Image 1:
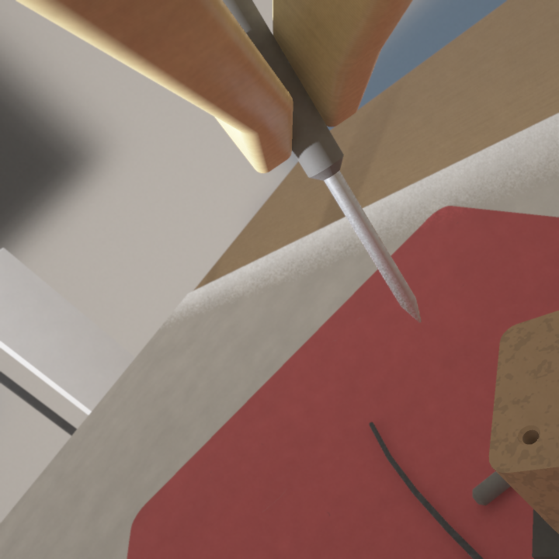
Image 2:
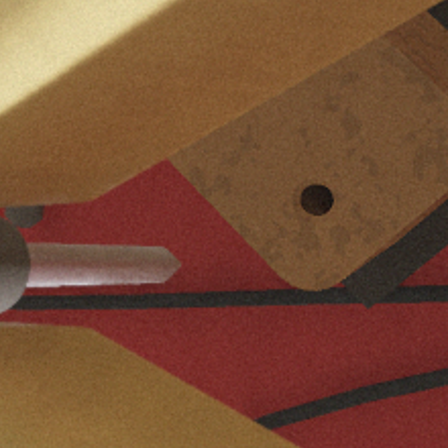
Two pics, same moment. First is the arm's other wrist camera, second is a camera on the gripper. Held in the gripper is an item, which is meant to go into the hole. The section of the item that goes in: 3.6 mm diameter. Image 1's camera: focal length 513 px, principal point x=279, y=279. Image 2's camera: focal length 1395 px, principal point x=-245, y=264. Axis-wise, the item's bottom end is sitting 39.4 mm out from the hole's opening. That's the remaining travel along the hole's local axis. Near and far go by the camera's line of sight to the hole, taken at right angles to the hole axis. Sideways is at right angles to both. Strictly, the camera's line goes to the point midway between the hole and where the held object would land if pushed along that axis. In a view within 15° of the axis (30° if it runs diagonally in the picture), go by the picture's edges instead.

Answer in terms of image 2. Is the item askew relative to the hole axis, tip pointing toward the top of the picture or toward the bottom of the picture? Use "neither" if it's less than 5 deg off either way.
Down
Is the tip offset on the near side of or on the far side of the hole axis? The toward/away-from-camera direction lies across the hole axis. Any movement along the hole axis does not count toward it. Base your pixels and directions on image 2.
Far side
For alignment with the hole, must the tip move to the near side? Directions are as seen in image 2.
Yes
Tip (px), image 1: x=420, y=322
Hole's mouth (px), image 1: x=528, y=435
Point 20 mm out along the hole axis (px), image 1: x=478, y=381
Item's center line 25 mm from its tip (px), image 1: x=361, y=224
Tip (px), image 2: x=179, y=264
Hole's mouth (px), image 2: x=314, y=200
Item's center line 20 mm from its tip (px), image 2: x=89, y=264
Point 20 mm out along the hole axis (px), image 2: x=260, y=229
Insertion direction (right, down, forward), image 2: [0.61, -0.19, 0.77]
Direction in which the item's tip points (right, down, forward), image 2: [0.63, 0.00, 0.78]
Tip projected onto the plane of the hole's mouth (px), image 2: x=300, y=201
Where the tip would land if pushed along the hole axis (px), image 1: x=523, y=432
